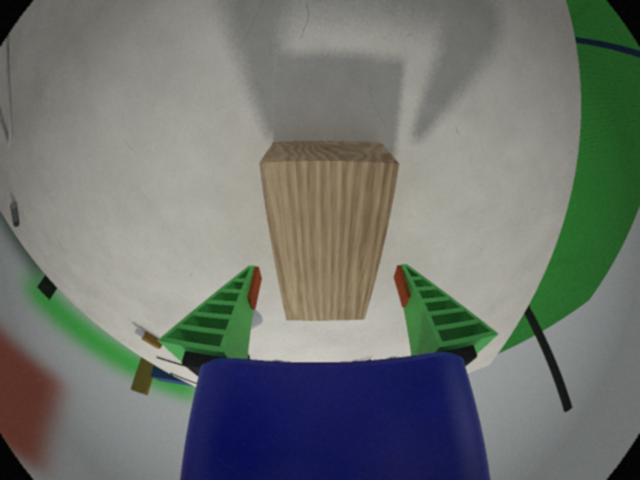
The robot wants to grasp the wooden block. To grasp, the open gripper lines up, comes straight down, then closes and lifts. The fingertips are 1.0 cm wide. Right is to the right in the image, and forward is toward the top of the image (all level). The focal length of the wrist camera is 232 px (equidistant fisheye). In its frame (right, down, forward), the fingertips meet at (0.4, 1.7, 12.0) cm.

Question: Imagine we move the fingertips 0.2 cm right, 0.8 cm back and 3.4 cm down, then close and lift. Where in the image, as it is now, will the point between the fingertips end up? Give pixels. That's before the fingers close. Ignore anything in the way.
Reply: (330, 241)

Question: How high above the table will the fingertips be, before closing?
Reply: 1.1 cm

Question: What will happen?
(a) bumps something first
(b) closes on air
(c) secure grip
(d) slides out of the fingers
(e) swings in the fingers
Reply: c

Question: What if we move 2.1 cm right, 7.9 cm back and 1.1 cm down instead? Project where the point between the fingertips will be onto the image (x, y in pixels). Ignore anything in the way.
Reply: (351, 327)

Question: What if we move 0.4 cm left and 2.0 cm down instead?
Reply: (320, 247)

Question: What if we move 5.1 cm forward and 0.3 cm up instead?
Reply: (331, 185)

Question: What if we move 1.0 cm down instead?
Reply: (328, 259)

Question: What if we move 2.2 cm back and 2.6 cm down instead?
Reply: (326, 266)

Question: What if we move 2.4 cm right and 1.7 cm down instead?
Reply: (368, 249)

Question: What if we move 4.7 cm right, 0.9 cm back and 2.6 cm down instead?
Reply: (397, 251)
